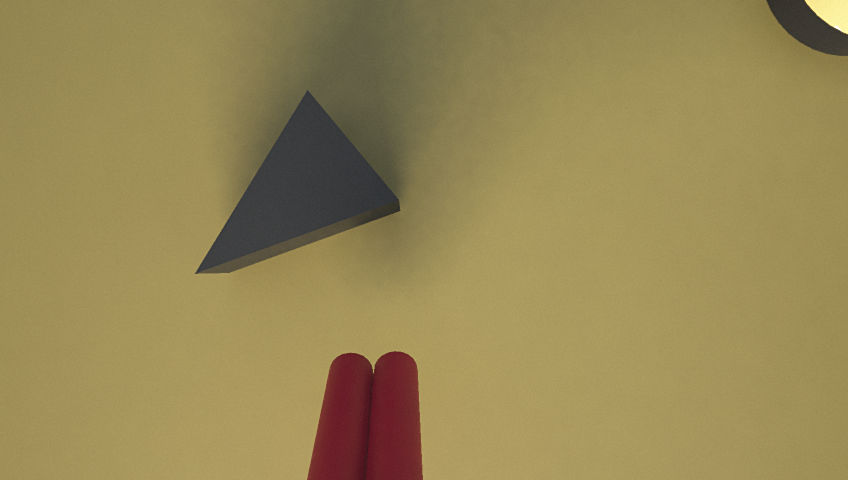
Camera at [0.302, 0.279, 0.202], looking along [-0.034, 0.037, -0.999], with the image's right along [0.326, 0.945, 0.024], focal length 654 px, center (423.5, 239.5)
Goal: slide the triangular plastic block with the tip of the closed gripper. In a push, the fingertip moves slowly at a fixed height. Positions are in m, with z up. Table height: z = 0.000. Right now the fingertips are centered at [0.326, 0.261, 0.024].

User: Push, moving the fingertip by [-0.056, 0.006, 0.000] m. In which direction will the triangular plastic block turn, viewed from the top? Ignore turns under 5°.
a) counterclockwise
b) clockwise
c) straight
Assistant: a

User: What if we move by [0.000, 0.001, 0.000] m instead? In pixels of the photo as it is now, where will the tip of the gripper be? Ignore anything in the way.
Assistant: [378, 373]
